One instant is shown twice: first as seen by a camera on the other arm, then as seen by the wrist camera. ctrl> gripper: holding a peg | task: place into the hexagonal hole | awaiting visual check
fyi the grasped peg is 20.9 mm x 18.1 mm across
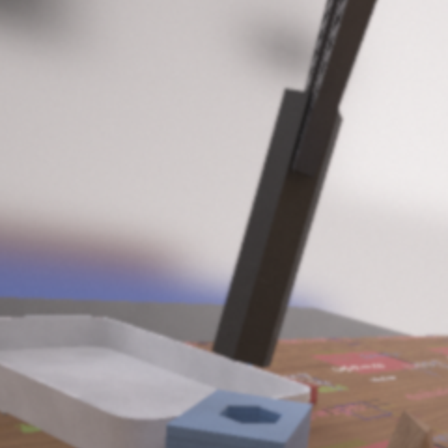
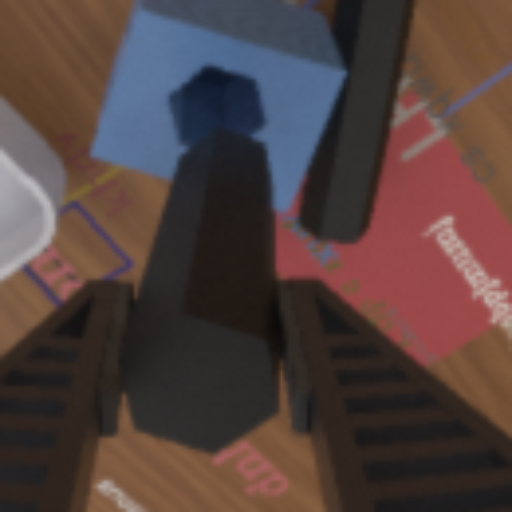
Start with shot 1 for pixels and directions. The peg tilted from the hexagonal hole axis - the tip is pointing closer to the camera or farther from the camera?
closer
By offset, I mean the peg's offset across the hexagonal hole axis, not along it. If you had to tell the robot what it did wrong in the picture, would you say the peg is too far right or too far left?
I'd say it's too far left.
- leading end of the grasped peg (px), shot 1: (241, 359)
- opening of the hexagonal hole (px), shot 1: (251, 413)
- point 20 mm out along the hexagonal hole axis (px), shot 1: (255, 360)
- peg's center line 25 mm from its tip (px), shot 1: (261, 290)
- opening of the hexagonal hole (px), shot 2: (217, 112)
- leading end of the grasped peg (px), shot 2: (226, 173)
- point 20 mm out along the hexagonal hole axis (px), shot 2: (219, 152)
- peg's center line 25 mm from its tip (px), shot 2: (221, 213)
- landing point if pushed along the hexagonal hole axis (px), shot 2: (224, 131)
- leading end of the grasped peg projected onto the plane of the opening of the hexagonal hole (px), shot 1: (237, 414)
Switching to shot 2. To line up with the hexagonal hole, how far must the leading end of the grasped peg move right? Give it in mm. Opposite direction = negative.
-1.2
